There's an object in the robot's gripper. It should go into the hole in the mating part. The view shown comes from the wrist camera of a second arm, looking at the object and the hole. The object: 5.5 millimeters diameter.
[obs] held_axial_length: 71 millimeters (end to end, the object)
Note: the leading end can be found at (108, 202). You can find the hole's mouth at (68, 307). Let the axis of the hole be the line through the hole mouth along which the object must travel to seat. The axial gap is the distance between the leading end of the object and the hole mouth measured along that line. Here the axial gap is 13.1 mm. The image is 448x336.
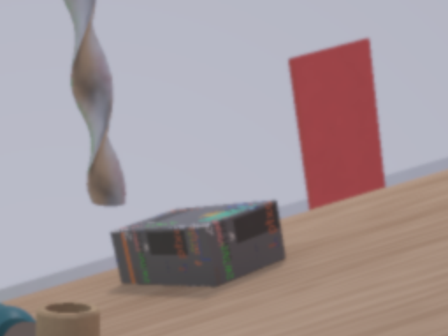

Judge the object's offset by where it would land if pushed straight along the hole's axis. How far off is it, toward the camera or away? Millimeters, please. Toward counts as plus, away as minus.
-9.6 mm

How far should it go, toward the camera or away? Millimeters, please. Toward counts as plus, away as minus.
+9.6 mm

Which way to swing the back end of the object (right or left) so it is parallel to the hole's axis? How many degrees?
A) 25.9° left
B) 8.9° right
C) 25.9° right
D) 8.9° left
B

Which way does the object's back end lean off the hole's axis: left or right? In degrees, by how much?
left, 8.9°

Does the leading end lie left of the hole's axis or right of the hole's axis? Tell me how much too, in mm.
right, 5.5 mm

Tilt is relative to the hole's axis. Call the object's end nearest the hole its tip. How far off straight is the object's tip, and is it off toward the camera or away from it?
17.8°, away from the camera

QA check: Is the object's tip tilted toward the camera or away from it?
The tip is tilted 17.8° away from the camera.

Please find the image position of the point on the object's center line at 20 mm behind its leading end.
(87, 54)

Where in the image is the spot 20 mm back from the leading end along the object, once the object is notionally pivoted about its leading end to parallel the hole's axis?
(110, 48)

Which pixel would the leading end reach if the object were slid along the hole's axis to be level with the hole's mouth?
(107, 293)

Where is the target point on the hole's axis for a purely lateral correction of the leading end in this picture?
(67, 209)
